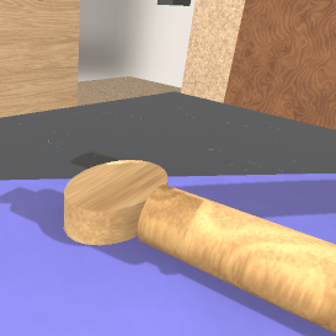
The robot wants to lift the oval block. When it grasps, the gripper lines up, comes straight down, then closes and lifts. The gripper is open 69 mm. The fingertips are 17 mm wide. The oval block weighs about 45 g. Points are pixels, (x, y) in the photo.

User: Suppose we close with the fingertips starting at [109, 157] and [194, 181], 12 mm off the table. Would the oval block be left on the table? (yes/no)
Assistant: yes
